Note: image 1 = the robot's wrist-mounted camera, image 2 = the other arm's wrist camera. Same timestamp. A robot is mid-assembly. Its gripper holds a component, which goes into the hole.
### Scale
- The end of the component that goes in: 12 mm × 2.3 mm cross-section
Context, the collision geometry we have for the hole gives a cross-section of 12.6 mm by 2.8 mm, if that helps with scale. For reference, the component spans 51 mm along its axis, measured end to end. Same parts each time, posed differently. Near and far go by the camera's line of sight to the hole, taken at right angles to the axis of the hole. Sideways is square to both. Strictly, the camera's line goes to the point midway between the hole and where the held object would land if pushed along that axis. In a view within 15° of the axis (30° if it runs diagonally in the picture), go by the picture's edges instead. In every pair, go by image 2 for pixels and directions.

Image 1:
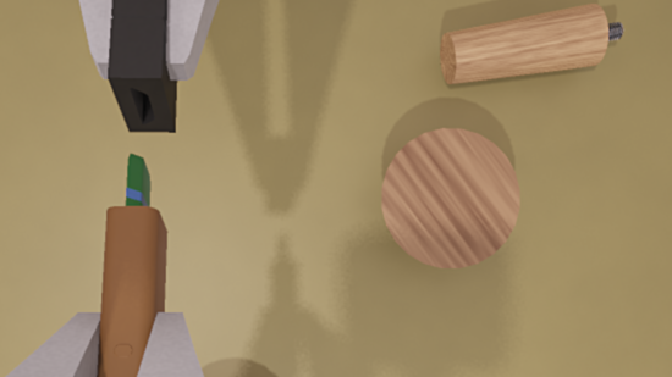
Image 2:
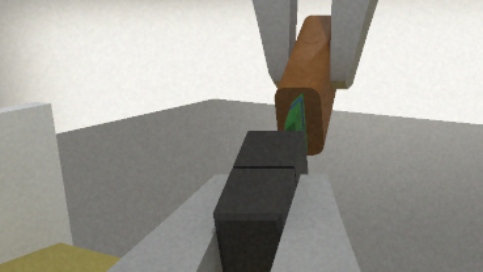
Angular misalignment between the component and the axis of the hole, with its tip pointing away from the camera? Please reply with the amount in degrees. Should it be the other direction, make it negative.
0

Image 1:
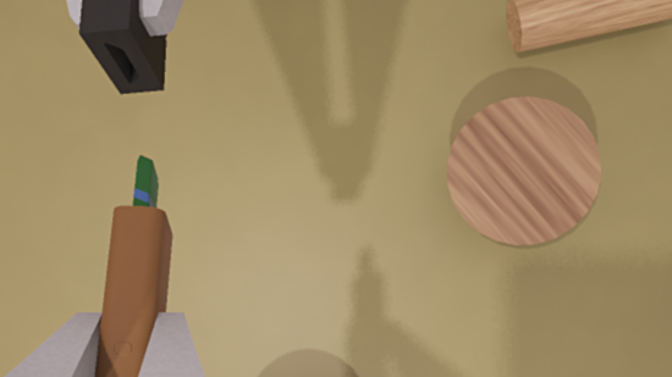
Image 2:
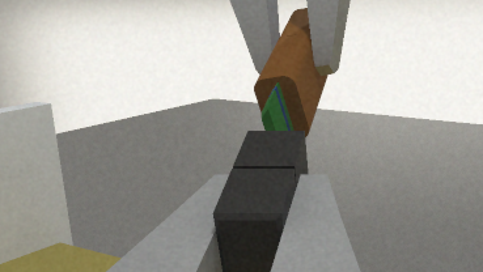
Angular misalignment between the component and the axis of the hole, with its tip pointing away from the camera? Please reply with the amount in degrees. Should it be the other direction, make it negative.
2

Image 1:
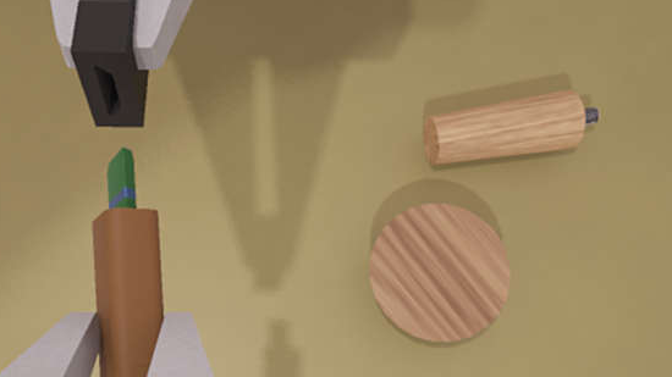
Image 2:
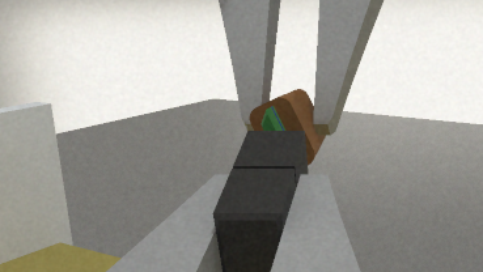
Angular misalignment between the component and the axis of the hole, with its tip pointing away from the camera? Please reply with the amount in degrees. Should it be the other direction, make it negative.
-22

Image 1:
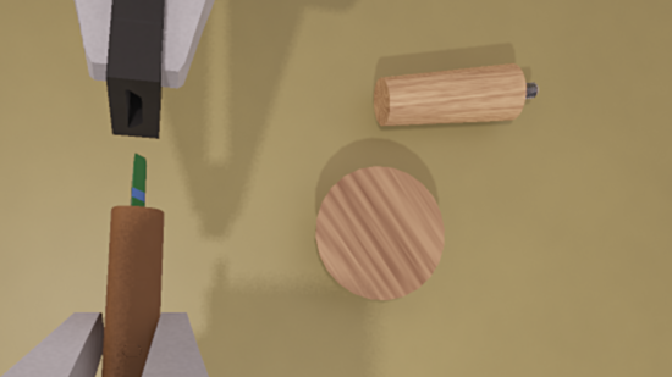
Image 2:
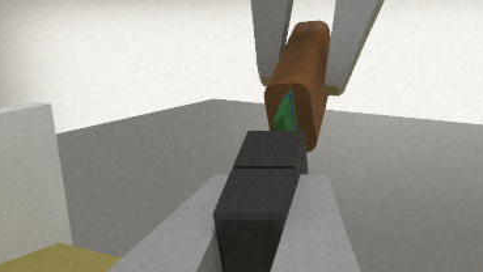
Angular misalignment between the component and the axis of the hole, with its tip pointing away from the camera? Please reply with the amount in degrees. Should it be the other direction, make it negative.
-3
